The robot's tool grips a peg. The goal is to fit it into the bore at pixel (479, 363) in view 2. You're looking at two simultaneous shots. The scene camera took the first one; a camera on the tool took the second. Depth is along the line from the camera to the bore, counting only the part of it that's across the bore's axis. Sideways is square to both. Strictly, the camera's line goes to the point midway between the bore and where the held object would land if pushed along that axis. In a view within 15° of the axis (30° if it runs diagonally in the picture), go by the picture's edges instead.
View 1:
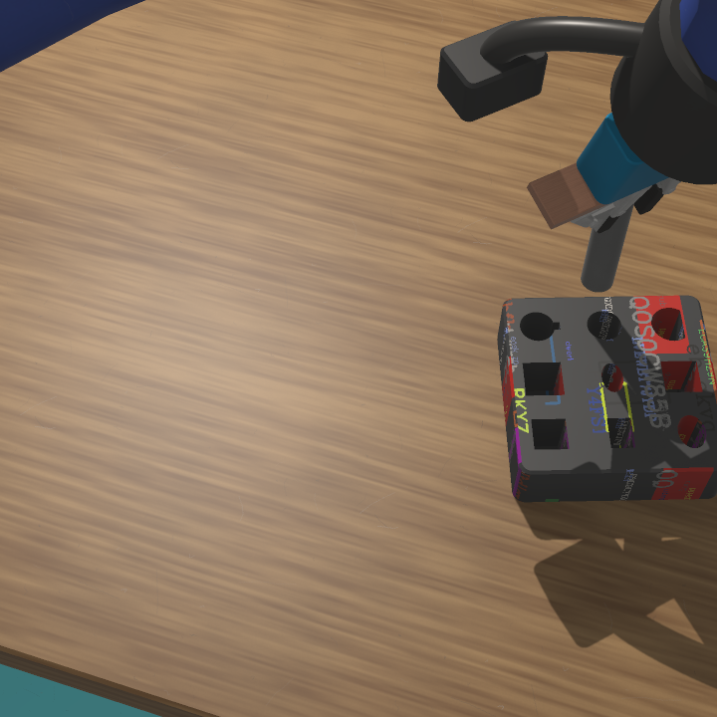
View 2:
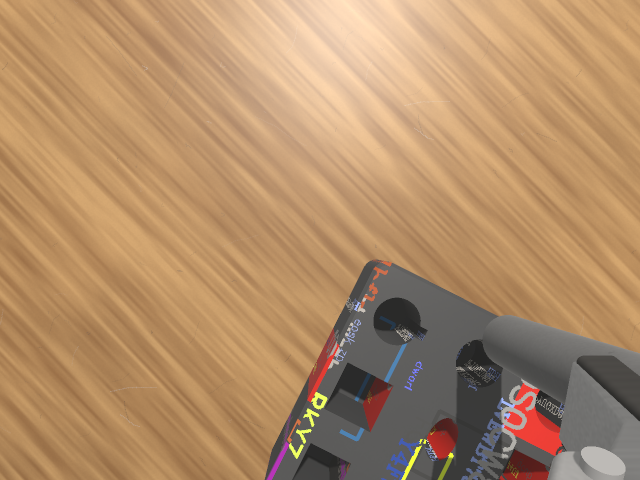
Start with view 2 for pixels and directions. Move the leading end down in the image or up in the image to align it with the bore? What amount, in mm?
Down, 12 mm
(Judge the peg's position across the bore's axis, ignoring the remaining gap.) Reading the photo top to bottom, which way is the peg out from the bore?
Toward the top
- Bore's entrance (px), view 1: (604, 325)
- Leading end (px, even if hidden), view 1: (596, 281)
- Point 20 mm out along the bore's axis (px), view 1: (610, 304)
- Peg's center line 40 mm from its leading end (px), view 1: (608, 233)
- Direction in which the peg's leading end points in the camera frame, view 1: [0.01, 0.56, 0.83]
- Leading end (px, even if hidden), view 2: (505, 339)
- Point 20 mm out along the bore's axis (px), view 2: (501, 379)
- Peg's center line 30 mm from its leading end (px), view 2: (555, 361)
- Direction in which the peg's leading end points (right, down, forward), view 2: [0.00, 0.04, 1.00]
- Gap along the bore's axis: 23 mm
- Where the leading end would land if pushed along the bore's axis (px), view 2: (479, 327)
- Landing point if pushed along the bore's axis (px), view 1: (589, 306)
